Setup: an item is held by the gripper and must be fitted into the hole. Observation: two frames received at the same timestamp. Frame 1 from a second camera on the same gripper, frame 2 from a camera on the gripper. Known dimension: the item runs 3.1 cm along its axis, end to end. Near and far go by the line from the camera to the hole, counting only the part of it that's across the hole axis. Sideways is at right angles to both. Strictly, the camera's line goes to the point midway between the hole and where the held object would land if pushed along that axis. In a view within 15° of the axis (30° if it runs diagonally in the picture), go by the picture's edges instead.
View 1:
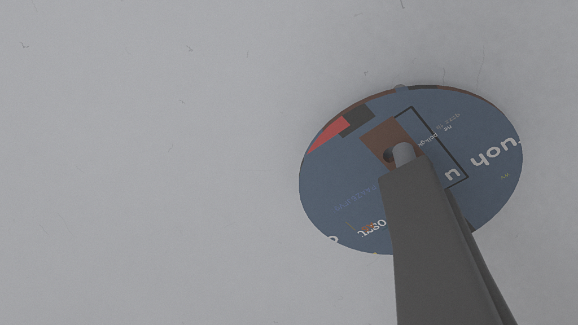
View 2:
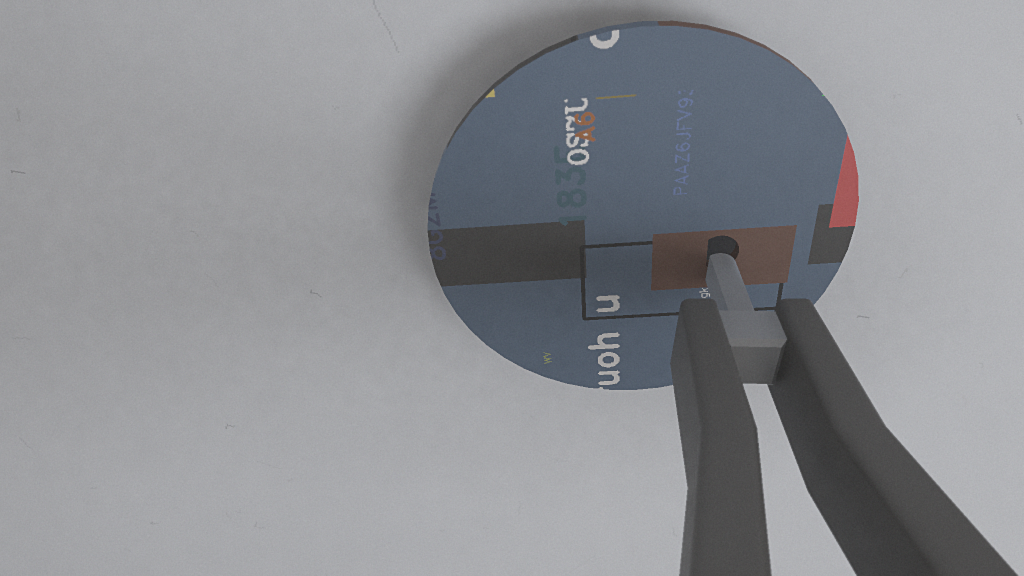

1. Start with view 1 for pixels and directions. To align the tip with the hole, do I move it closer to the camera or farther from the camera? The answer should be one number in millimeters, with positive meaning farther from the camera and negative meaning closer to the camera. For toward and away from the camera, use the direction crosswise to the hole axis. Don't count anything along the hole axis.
+1.2
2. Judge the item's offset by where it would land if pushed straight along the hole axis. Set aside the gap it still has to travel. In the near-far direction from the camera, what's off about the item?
It's too near the camera.
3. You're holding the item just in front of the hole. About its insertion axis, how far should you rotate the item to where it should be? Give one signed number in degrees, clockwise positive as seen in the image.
-4.8°
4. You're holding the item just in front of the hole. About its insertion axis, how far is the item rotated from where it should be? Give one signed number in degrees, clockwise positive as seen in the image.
+4.8°
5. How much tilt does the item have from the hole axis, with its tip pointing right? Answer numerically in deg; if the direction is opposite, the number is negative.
+1.0
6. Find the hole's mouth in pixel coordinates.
(393, 154)
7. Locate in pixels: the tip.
(402, 149)
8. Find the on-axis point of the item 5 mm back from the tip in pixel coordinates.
(405, 158)
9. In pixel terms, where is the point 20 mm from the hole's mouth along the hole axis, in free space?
(404, 190)
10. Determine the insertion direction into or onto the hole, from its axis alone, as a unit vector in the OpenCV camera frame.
[0.02, -0.62, 0.78]
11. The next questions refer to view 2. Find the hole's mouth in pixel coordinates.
(719, 252)
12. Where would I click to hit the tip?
(717, 267)
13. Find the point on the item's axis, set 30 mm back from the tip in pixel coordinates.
(750, 362)
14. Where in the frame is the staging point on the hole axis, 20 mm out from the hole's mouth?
(741, 312)
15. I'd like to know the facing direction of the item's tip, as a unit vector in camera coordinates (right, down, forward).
[0.03, -0.58, 0.81]
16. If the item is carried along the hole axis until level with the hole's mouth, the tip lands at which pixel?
(717, 266)
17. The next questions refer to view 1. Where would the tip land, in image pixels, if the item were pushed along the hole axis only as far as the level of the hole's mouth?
(402, 149)
